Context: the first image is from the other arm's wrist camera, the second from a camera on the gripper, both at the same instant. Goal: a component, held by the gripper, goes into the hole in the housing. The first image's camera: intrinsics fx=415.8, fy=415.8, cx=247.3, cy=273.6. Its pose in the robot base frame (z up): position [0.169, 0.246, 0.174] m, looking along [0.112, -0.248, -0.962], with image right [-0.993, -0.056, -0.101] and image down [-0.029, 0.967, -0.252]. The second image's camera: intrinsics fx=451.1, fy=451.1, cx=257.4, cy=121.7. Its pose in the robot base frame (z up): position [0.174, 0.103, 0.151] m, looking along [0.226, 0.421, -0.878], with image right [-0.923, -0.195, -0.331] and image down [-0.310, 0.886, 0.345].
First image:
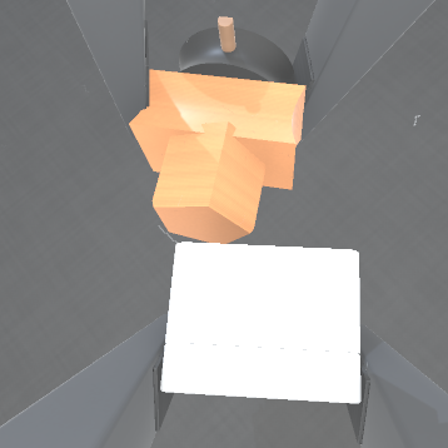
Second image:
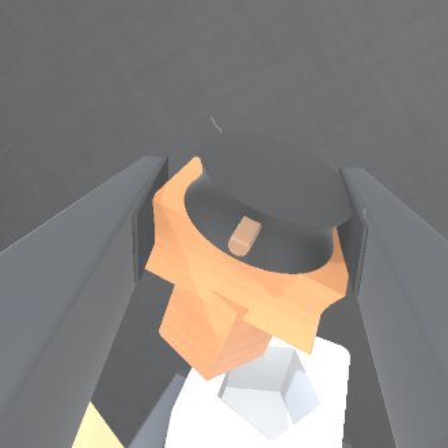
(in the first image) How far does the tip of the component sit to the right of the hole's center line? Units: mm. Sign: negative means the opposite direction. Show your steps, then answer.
Tip at (200, 226), hole at (265, 270)
Gap along the axis ≈ 11.3 mm
Pushed straight in, it lands at (197, 265)
Its miss has a component of 68.7 px left
Scale that way ≈ 3.71 px/mm
Offset = 68.7 / 3.71 = 18.5 mm
So: -18.5
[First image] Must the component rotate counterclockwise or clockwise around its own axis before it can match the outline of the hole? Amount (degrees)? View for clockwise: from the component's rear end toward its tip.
2 degrees counterclockwise
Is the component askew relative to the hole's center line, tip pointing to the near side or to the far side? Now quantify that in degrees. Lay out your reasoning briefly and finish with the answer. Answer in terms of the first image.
Tip at (200, 226)
50 mm back along its center line: (235, 79)
If it were straight, that would be at (214, 74)
The difference has a component of 2.5 px to the far side
At about 2.32 px/mm, that's 2.5 / 2.32 = 1.1 mm
Its rear end leans asin(1.1 / 50) = 1° that way, so its tip points to the near side
So: 1 degree to the near side
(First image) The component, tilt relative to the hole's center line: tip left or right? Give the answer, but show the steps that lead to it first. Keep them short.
Tip at (200, 226)
50 mm back along its center line: (235, 79)
If it were straight, that would be at (214, 74)
The difference has a component of 20.5 px right
At about 3.25 px/mm, that's 20.5 / 3.25 = 6.3 mm
Its rear end leans asin(6.3 / 50) = 7° that way, so its tip points left
So: Left
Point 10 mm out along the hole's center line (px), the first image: (267, 235)
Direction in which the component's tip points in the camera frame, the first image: [-0.18, 0.94, -0.28]
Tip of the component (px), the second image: (211, 332)
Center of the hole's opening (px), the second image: (269, 381)
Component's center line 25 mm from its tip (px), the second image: (240, 263)
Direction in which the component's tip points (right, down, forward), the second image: [-0.32, 0.86, 0.40]
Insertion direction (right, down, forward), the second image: [-0.20, 0.89, 0.41]
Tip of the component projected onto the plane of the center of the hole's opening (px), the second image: (205, 360)
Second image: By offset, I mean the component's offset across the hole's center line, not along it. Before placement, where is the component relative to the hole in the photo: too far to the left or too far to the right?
It's too far to the left.
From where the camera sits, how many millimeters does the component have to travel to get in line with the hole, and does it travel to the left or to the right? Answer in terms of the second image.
18.5 mm, to the right
